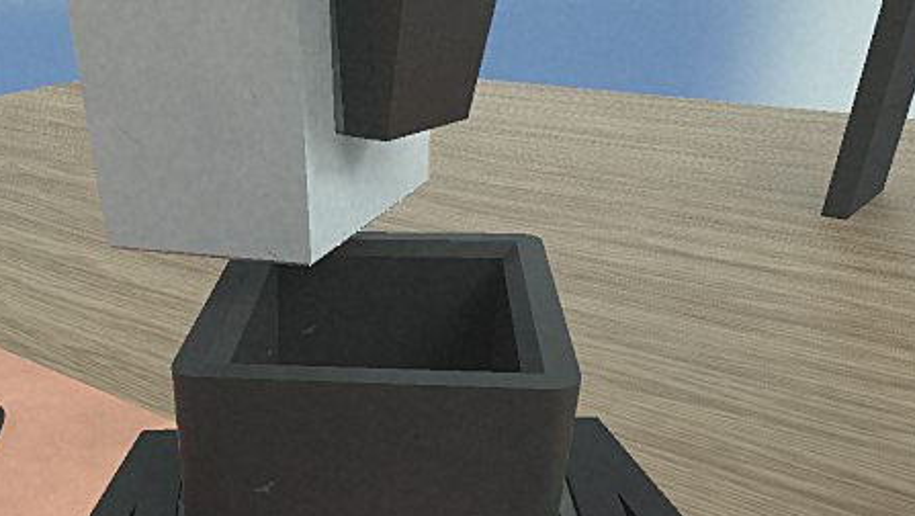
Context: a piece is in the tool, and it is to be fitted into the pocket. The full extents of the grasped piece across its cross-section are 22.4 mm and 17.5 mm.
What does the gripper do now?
Tilt the piece's top 3° right, pivoting on its lower end. Turn it 20° counterclockwise, as seen from its top. Shift the piece 8 mm right and 11 mm to the near side. Then push it straight in.

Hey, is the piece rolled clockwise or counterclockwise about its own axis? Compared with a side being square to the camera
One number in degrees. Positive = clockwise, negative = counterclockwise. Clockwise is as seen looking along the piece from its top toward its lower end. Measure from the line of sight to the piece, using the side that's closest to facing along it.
29

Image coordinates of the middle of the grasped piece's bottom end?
[276, 214]

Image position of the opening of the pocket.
[380, 293]

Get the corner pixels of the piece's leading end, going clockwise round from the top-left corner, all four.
[108, 249], [251, 175], [428, 183], [311, 268]

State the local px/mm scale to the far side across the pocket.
4.9

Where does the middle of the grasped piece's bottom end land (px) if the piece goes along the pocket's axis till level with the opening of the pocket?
[277, 247]

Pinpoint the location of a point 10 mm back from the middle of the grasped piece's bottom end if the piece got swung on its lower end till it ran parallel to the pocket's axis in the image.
[273, 81]
